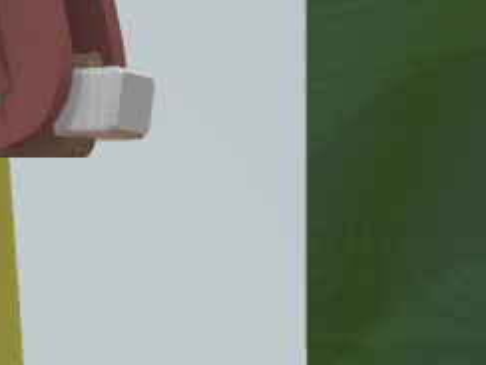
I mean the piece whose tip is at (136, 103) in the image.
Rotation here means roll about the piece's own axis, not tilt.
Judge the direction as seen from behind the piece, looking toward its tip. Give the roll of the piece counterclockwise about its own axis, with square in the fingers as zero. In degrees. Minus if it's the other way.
5
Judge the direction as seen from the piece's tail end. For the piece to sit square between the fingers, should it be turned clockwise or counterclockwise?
Clockwise
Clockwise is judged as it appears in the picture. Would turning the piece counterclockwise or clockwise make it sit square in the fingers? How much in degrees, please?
Counterclockwise, 5°
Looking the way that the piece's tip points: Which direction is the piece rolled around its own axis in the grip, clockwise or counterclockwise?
Counterclockwise
